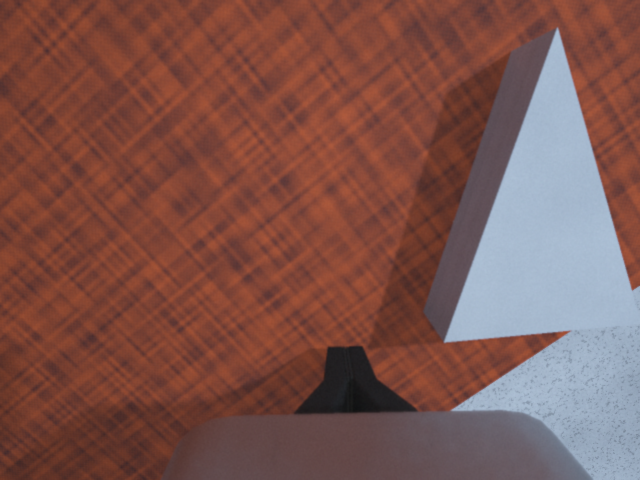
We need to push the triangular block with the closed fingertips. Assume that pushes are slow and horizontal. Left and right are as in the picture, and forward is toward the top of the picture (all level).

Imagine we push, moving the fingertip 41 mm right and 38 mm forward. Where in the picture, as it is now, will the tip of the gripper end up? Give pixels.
(464, 273)

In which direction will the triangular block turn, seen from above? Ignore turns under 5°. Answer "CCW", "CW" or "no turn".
CCW
